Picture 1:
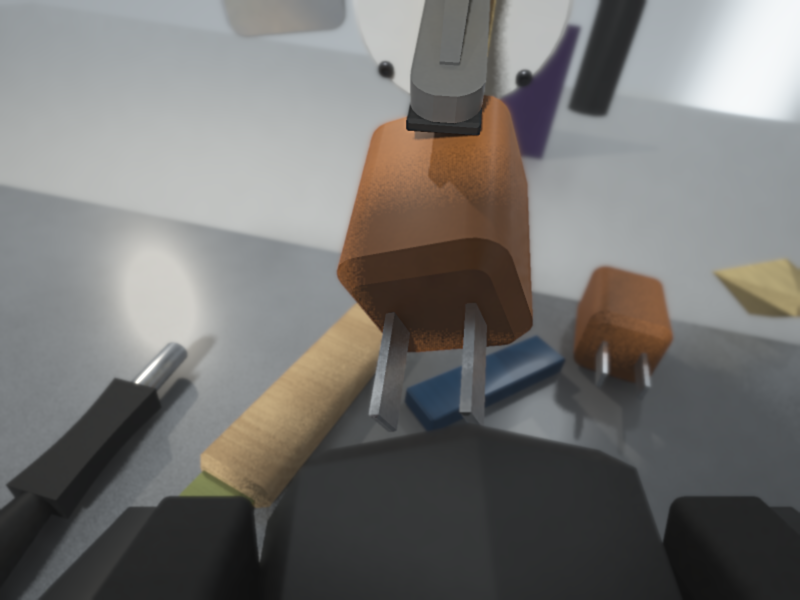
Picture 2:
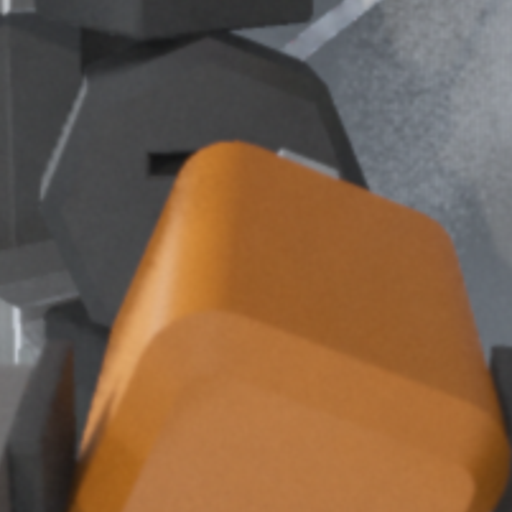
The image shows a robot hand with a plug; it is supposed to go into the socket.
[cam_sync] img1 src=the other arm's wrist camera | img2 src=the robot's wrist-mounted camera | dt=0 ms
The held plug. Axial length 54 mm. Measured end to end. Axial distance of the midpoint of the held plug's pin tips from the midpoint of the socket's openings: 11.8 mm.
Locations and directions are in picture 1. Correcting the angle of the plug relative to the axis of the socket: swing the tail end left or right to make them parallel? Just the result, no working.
Left
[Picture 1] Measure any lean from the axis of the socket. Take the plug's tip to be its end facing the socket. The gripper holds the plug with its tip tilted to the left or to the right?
The tip is tilted to the left.
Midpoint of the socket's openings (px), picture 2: x=182, y=219
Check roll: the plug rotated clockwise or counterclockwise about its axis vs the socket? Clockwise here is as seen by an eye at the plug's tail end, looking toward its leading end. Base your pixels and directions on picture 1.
Clockwise
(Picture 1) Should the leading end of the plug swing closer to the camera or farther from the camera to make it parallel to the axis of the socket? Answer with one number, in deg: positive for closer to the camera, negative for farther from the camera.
7.8
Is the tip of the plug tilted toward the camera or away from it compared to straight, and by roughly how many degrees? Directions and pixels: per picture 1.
Away from the camera, 7.8°
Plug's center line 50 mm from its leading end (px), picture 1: x=450, y=172
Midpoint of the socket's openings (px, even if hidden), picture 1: x=466, y=487
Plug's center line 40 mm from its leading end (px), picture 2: x=279, y=426
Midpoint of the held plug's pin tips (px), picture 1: x=425, y=424
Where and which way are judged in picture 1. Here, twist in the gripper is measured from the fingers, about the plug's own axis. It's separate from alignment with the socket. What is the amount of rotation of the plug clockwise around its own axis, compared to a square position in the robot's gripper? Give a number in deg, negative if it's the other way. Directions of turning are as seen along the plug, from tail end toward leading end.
22.4
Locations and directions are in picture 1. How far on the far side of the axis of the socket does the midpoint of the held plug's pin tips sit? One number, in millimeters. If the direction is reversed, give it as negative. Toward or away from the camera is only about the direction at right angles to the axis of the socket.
9.3
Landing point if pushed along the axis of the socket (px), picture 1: x=429, y=517
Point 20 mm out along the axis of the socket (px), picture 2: x=197, y=276
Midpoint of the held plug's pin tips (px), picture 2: x=282, y=216
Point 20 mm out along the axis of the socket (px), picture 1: x=451, y=331
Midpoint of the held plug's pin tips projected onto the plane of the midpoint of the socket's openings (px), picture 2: x=267, y=187
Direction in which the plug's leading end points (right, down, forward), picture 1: [-0.13, 0.83, -0.55]
